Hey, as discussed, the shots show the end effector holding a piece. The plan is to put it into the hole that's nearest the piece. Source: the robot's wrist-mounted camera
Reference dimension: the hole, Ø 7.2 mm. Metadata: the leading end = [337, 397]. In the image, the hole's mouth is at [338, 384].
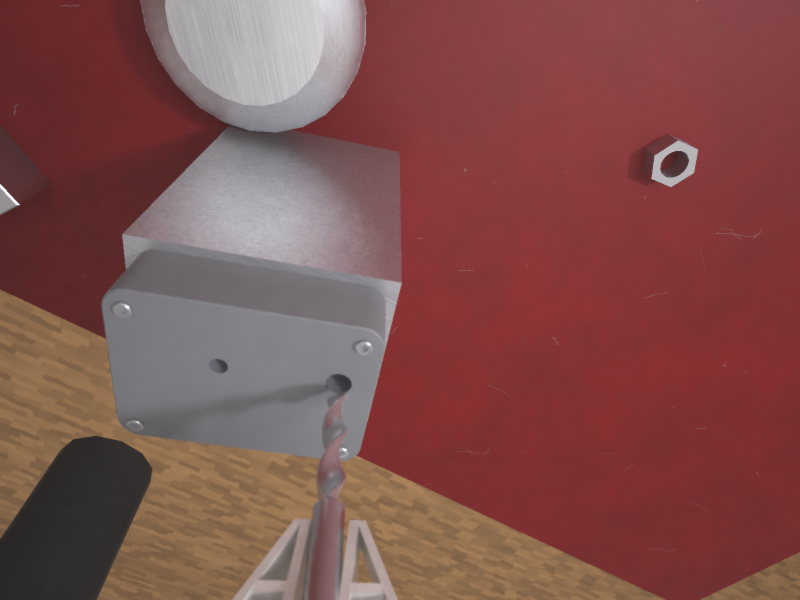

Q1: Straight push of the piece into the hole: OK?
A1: No. Tilt the piece's back end 10.6 deg away from the camera, pivoting on its leading end. Then slide it straight in.
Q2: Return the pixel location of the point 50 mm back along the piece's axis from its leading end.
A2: [324, 563]
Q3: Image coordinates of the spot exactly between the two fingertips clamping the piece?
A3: [331, 530]
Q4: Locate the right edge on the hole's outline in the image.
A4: [351, 385]
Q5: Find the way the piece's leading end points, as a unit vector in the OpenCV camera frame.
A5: [-0.07, -0.40, 0.91]
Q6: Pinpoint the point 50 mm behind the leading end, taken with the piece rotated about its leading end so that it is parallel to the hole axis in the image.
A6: [311, 594]
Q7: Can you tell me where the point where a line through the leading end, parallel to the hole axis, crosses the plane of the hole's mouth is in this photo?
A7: [339, 383]
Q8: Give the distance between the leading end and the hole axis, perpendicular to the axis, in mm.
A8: 0.3 mm
